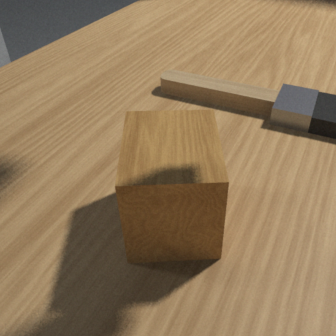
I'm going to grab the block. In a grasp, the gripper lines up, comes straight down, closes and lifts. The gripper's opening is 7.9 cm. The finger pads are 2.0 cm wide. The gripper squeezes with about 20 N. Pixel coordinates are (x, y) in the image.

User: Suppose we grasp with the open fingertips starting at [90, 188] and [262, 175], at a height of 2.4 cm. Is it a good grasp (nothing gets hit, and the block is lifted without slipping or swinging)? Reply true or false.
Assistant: true
